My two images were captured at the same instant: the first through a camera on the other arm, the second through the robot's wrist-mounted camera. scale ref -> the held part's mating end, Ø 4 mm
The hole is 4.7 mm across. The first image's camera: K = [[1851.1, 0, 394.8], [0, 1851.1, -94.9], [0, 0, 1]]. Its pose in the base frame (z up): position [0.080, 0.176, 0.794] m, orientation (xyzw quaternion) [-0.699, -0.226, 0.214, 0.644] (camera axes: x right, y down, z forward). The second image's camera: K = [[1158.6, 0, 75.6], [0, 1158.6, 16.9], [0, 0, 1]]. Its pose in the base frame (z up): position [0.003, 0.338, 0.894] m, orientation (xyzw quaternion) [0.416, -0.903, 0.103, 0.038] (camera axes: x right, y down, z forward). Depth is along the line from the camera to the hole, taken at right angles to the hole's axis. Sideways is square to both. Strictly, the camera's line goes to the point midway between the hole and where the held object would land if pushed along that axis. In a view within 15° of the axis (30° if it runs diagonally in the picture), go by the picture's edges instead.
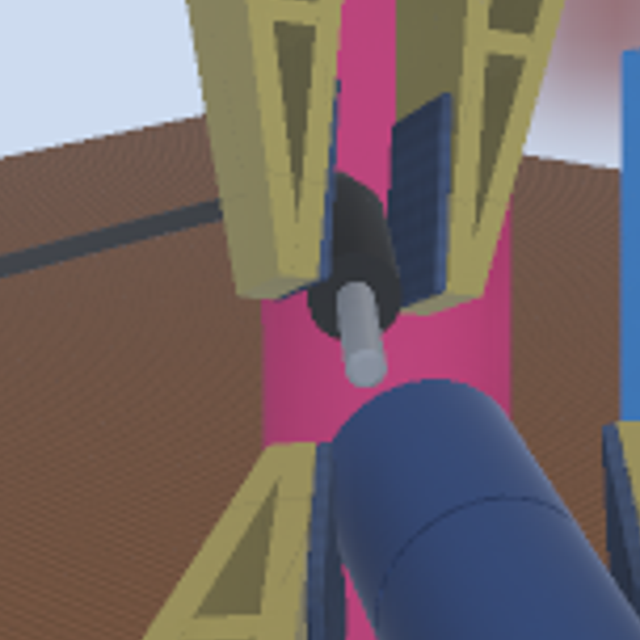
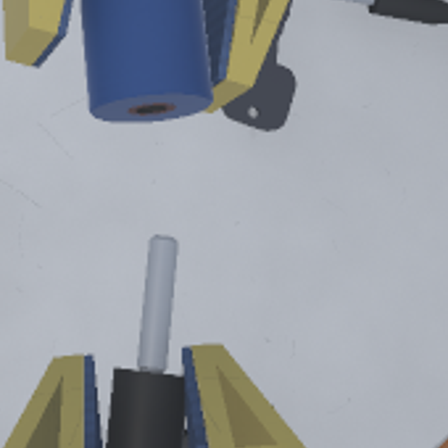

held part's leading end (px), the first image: (366, 371)
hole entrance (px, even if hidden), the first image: (418, 471)
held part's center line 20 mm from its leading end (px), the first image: (353, 290)
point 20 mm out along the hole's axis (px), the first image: (361, 363)
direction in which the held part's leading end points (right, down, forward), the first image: [0.08, 0.18, -0.98]
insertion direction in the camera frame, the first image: [0.27, 0.24, -0.93]
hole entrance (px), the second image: (151, 109)
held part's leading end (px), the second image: (164, 236)
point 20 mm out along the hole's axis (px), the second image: (165, 250)
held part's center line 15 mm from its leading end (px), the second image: (153, 348)
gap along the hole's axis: 18.1 mm
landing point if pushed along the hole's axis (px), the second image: (151, 109)
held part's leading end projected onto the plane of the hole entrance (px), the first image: (419, 470)

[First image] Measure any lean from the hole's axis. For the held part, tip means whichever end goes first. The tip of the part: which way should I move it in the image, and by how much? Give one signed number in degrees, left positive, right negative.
-8°

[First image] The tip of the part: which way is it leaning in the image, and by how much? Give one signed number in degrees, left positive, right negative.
8°

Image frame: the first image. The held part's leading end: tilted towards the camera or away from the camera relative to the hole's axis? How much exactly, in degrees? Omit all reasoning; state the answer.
8 deg towards

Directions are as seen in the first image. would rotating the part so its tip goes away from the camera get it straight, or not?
yes
